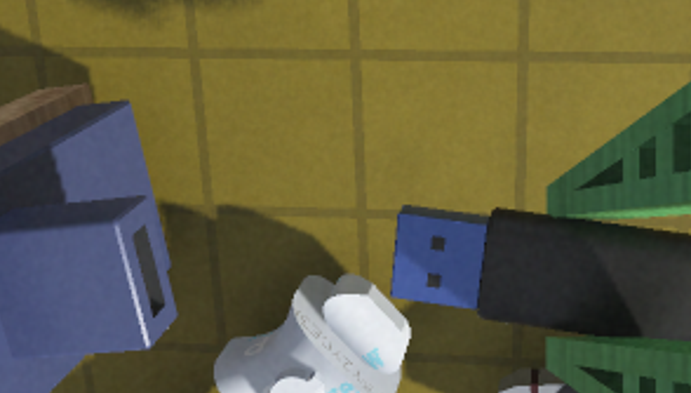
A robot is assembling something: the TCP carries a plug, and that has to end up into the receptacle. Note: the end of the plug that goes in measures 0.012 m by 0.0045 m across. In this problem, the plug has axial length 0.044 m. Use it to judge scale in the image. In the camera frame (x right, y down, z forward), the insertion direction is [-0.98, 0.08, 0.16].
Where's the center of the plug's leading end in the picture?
(396, 250)
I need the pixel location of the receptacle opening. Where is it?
(149, 271)
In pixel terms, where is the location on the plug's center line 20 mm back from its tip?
(544, 271)
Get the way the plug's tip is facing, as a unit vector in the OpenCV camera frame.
[-0.99, -0.14, 0.08]
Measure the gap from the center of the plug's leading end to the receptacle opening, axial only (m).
0.0345
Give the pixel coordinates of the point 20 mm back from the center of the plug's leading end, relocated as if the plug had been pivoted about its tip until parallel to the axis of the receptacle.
(545, 237)
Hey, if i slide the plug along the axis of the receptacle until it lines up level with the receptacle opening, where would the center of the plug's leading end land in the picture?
(155, 272)
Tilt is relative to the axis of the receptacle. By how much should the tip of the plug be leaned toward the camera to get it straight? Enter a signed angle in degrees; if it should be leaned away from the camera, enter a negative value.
-4°
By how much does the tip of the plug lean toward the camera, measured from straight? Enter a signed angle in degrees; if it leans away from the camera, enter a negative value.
4°
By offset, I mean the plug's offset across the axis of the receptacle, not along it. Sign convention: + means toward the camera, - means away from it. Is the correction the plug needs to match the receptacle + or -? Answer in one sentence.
The correction is +.
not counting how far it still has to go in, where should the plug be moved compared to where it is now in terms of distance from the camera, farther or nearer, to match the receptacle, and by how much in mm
nearer, 2.0 mm
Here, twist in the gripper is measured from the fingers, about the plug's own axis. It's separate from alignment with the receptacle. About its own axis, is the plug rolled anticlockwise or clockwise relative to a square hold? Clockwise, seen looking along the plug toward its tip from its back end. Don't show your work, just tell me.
anticlockwise
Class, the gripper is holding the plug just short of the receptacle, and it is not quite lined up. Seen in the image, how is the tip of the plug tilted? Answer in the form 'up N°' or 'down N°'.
up 13°
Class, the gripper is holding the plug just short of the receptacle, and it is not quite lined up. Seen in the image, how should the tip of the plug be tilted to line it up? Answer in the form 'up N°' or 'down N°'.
down 13°
